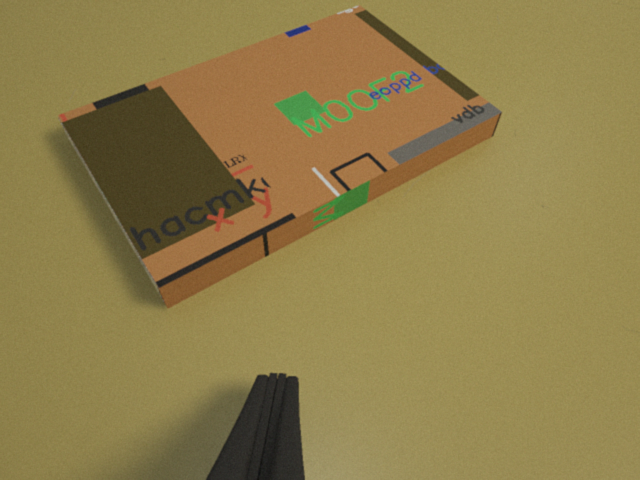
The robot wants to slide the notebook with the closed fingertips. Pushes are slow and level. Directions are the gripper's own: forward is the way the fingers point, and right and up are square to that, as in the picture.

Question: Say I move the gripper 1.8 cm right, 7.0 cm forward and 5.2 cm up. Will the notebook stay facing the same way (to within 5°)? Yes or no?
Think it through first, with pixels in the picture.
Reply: The push goes from (277, 399) to (353, 144).
In the picture, it goes mostly up.
The center of mass is at (283, 126).
The push's line passes right of the center of mass.
Pushing up, right of the center of mass, turns it counterclockwise.
Answer: No

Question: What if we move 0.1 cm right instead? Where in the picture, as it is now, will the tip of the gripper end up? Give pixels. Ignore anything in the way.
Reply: (281, 399)
